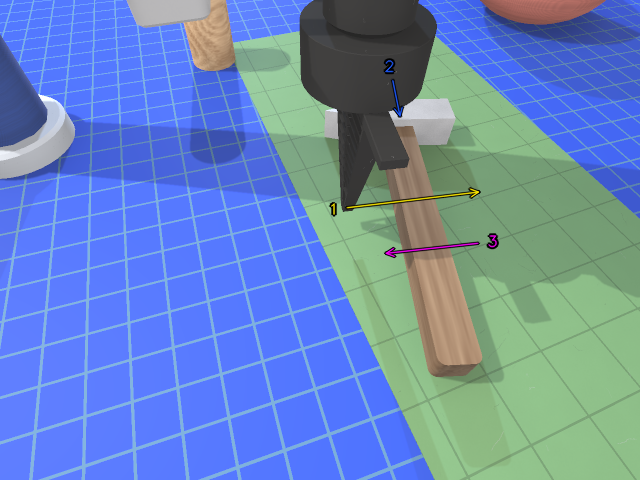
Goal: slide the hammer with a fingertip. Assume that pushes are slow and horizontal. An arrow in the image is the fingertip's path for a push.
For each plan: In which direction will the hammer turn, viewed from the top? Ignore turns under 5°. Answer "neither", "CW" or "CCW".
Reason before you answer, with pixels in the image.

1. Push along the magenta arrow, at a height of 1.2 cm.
Center of mass: (400, 132)
Path: (478, 243) to (386, 253)
Looking along the push, its line passes 12.1 cm left of the center of mass.
Pushing on the left turns it clockwise.
Answer: CW
